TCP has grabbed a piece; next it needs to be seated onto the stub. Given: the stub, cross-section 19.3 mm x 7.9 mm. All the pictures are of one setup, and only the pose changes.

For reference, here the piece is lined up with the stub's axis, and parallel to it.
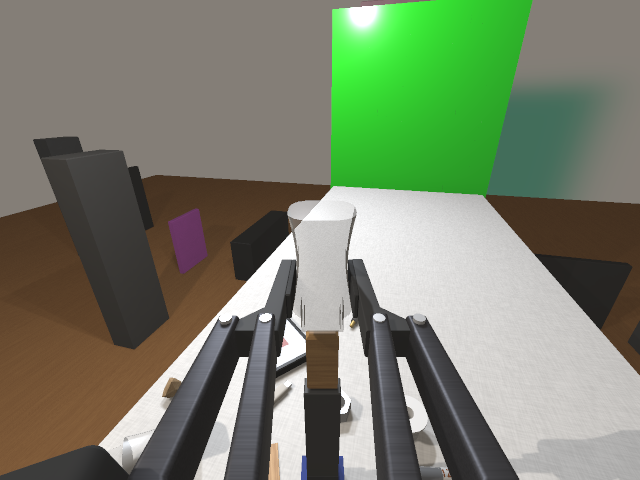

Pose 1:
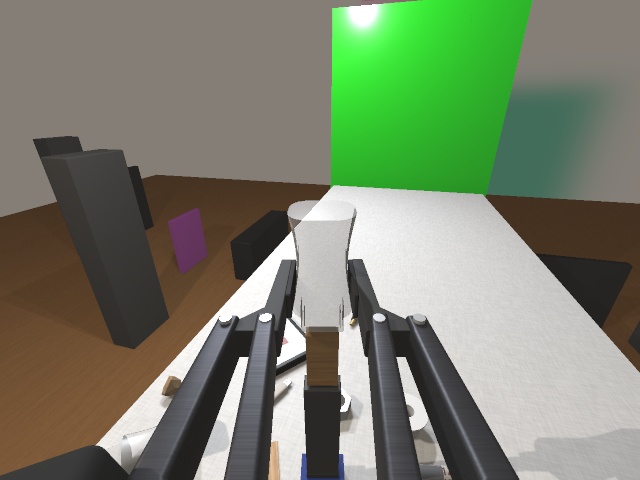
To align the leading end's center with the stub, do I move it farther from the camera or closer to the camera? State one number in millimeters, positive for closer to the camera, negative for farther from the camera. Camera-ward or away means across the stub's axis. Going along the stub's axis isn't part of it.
0.0

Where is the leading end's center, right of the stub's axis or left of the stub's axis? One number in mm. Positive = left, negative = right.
0.0

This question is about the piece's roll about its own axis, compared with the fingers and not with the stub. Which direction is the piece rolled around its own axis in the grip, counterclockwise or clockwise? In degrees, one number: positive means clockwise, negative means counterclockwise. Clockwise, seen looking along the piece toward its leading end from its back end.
0.0
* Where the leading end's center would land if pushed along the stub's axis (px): (322, 329)

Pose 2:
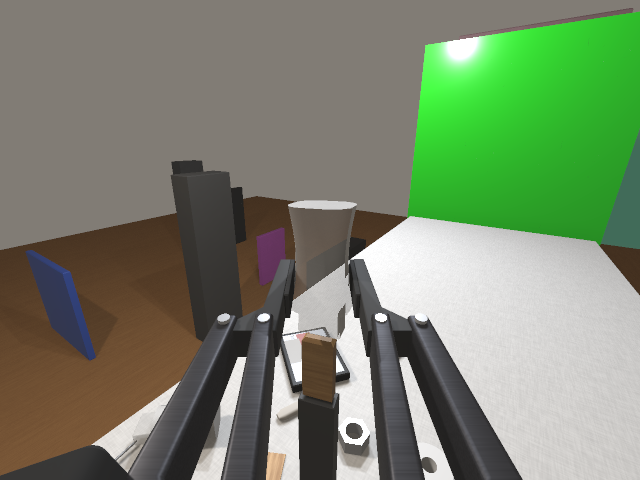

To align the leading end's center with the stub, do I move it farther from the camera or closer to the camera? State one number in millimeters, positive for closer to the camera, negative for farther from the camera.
-4.7

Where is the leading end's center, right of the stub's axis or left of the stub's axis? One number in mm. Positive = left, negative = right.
-1.5

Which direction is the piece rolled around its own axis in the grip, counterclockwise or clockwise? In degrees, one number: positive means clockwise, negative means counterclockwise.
18.6
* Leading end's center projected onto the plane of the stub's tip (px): (321, 342)

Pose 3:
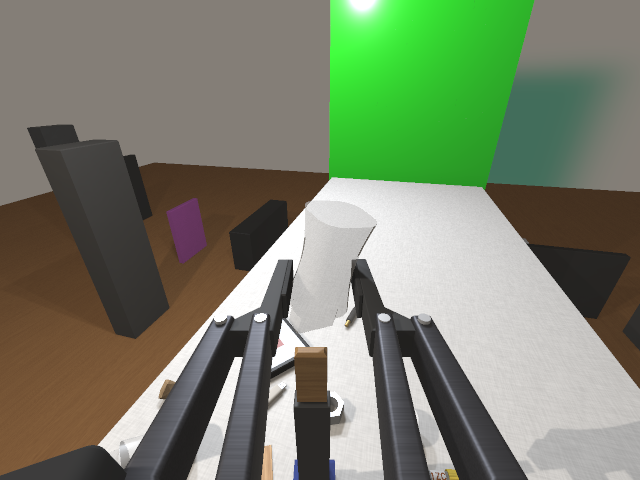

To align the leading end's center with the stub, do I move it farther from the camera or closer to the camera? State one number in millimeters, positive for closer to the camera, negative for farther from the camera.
6.4

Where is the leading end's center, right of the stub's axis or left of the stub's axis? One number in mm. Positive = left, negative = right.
-0.5

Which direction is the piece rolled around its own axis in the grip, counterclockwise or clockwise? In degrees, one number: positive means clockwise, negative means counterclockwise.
-28.8
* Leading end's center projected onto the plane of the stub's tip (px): (311, 341)

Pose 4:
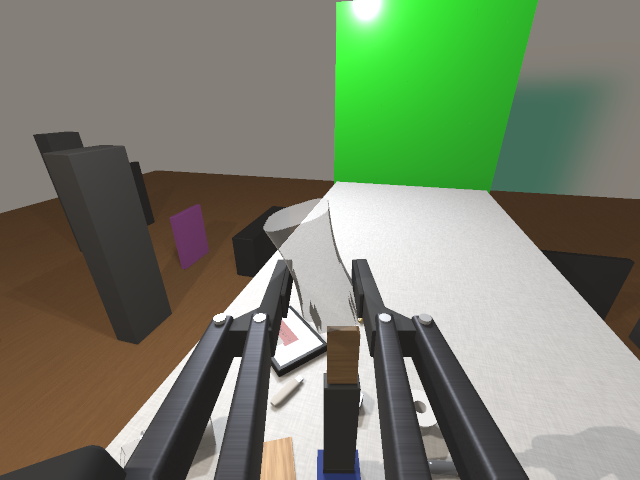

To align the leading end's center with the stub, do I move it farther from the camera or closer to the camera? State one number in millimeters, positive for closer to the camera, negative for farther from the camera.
-1.3

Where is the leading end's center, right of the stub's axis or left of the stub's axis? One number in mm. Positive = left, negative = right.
3.3

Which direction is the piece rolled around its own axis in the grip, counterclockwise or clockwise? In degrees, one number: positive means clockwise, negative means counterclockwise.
0.0
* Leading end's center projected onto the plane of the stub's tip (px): (337, 329)

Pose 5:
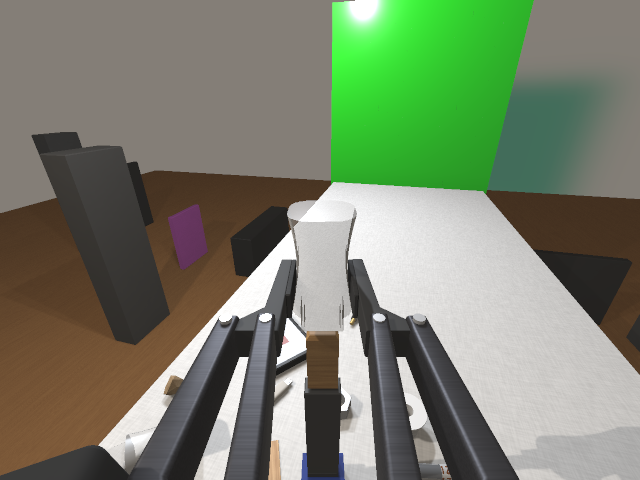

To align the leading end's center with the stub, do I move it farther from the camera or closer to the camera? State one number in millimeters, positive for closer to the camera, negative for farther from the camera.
0.3

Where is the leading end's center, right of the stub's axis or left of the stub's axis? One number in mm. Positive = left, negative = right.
0.1

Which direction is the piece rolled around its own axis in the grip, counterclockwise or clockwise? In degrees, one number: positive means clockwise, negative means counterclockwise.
0.0
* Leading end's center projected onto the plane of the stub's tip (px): (322, 333)

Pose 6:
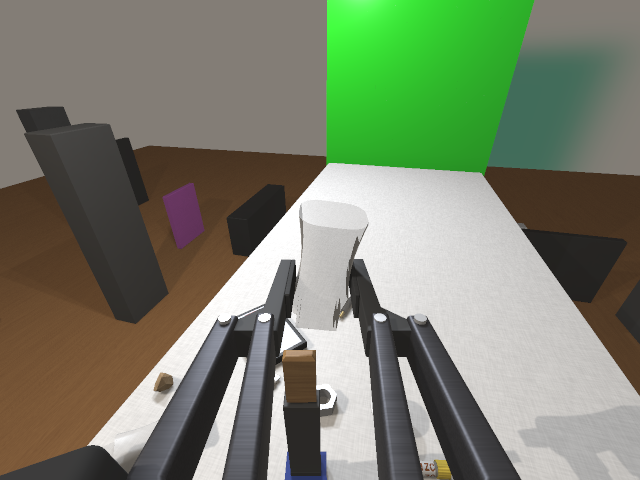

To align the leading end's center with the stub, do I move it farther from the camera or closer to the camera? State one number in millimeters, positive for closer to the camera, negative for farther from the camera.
9.6

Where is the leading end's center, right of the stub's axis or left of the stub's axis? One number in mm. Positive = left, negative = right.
-10.6

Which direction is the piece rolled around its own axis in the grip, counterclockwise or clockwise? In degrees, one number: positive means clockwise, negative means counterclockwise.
-0.1
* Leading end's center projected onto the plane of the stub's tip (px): (316, 339)

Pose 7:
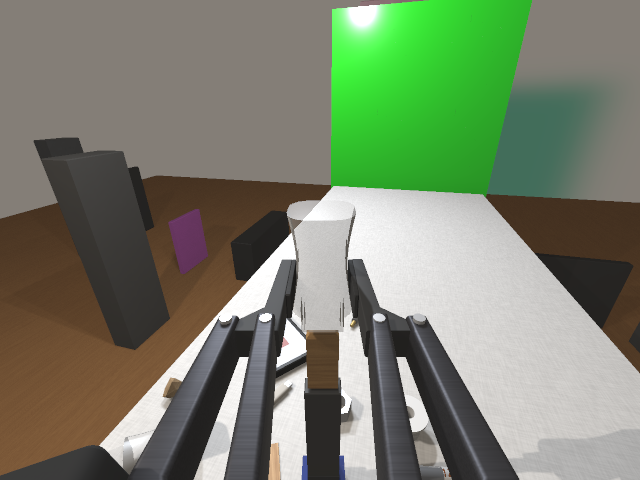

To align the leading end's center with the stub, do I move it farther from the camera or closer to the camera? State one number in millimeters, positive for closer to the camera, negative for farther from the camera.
0.0

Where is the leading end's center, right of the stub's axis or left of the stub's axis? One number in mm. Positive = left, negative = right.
-0.1

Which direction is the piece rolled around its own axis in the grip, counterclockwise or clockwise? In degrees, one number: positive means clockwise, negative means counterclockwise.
0.0
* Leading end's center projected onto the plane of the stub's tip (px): (322, 332)
